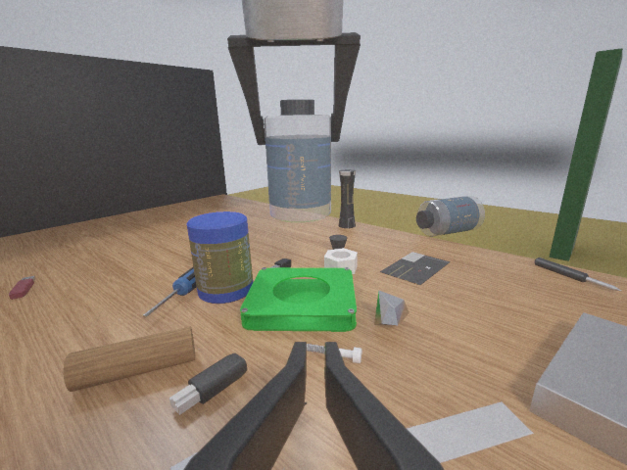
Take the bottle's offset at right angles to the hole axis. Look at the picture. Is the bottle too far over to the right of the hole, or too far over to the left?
right
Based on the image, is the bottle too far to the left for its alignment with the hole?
No
